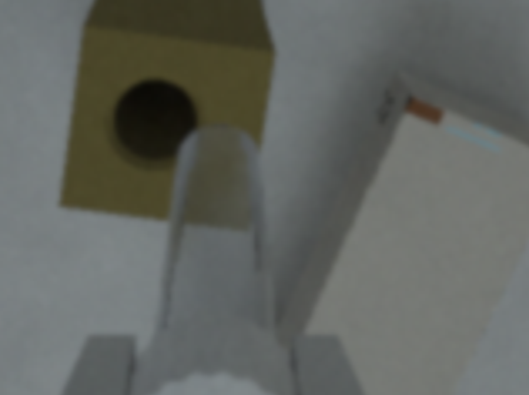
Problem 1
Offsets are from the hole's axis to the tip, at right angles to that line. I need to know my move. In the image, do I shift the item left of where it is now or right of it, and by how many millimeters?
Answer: Left of it, 9.9 mm
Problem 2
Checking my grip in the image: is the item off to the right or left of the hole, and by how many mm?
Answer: Right, 9.9 mm
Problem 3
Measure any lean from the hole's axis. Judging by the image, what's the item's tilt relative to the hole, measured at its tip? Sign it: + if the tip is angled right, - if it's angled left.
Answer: 1.6°
